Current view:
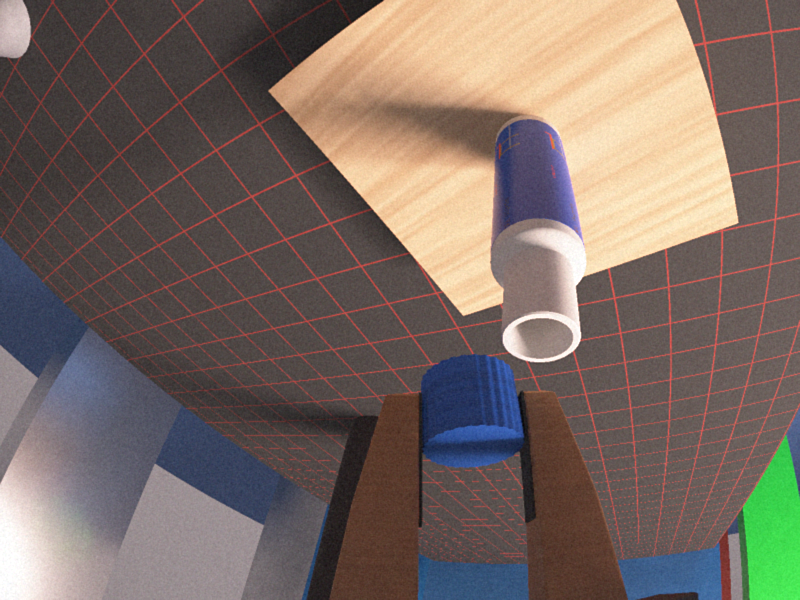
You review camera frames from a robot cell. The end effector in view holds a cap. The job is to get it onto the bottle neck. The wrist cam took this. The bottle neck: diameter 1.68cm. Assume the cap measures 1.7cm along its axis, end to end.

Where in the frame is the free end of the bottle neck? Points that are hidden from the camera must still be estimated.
[540, 339]
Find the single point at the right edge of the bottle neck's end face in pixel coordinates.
[580, 340]
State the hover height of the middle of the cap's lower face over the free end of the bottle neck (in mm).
2.1
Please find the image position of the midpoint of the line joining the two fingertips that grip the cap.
[470, 397]
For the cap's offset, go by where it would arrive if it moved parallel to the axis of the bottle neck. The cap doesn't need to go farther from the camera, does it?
No, it doesn't.
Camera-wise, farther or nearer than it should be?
Farther
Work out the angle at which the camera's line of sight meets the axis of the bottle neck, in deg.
52
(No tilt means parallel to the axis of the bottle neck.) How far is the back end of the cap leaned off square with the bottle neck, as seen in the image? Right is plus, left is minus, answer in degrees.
10°
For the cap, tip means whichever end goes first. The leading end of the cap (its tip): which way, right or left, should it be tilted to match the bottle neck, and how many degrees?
Right, 10°
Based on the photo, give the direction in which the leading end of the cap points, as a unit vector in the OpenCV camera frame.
[0.01, -0.72, 0.69]
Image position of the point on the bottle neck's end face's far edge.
[537, 362]
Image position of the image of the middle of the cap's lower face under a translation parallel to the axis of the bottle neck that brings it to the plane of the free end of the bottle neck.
[468, 374]
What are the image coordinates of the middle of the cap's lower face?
[467, 381]
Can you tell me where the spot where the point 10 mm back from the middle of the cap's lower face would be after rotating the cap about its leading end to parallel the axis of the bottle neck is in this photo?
[462, 419]
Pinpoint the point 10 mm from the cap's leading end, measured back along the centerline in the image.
[471, 419]
